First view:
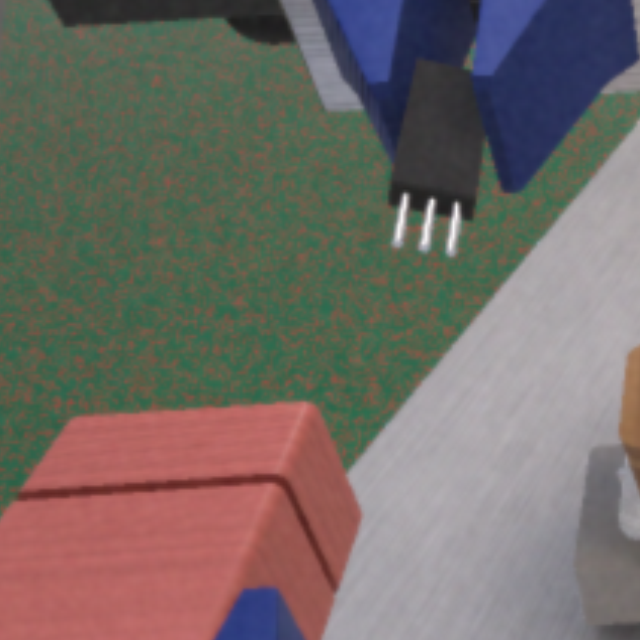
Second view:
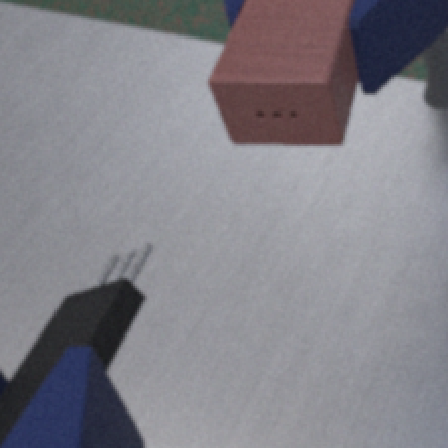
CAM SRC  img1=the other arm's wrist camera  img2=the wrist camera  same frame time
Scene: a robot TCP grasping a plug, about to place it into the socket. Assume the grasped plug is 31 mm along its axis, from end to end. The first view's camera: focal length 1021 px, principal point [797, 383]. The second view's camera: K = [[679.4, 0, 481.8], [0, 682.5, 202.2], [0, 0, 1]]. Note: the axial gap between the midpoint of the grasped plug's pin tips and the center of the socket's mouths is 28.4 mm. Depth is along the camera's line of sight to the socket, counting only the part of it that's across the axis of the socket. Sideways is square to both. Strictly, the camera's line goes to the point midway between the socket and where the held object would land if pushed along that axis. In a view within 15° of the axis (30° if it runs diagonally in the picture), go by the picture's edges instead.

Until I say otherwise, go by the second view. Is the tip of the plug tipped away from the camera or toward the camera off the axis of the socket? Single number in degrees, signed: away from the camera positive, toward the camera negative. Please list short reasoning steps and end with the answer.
If it were straight, the plug would be seen about 58° from end-on
It's seen about 49° from end-on
Its tail end leans 58 - 49 = 9° toward the camera, so its tip points away from the camera
=> 9
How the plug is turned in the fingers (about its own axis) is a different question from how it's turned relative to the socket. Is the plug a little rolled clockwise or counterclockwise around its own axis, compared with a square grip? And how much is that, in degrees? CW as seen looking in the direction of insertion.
counterclockwise, 20°
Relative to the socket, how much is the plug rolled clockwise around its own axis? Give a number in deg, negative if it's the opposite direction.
-20
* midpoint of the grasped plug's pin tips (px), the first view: [424, 247]
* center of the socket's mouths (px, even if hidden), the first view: [225, 469]
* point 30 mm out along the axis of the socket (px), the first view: [326, 266]
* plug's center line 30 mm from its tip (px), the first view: [453, 82]
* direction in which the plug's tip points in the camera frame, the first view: [0.12, 0.75, -0.65]
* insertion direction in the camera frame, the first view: [0.09, 0.63, -0.77]
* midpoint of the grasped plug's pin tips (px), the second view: [132, 252]
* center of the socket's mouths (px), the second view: [277, 115]
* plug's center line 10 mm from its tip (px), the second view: [96, 312]
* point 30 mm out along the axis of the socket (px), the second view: [220, 275]
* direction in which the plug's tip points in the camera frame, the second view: [0.00, -0.62, 0.78]
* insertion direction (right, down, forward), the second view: [0.03, -0.75, 0.67]
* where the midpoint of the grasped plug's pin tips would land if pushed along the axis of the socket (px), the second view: [203, 102]
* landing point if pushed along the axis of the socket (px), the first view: [353, 437]
